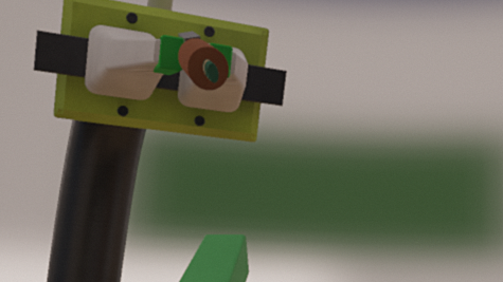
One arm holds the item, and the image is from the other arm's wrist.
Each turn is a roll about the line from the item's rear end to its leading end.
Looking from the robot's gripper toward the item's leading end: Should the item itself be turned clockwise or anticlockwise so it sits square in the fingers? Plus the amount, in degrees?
Anticlockwise, 18°

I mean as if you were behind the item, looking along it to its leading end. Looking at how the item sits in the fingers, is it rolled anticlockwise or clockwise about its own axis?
Clockwise
